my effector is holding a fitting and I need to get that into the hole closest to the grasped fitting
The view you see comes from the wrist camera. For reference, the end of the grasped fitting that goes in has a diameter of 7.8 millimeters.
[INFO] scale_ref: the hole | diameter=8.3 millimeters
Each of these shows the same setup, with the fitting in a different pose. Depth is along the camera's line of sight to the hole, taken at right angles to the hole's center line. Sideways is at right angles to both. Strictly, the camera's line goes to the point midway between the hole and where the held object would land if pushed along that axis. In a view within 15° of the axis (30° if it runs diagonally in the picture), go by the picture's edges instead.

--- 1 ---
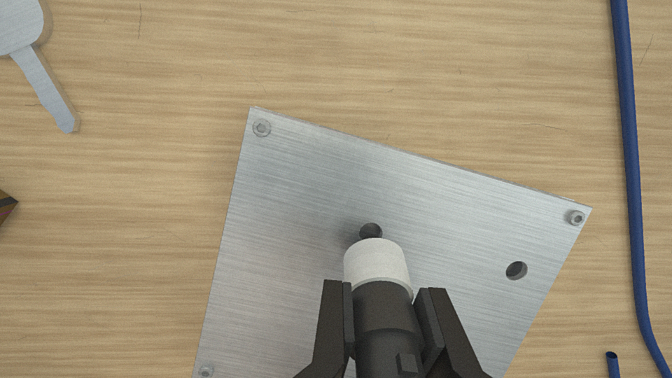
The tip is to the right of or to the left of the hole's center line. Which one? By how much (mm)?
0.7 mm left

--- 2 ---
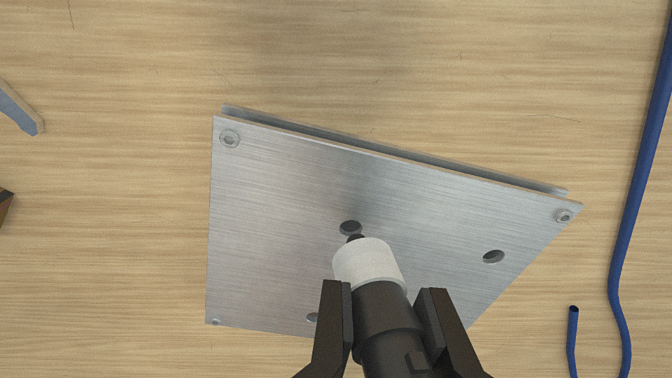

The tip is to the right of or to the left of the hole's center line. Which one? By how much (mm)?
1.5 mm right

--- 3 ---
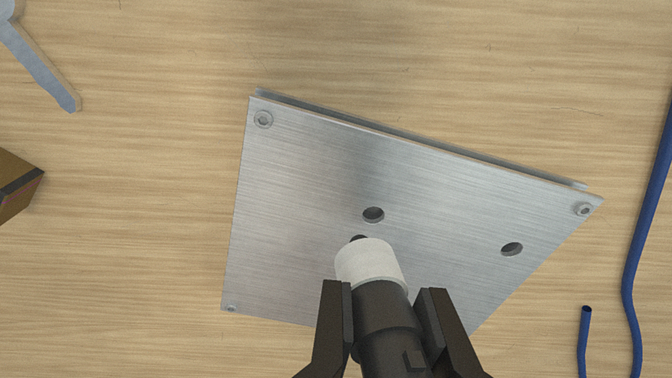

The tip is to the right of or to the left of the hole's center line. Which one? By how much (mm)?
6.2 mm left
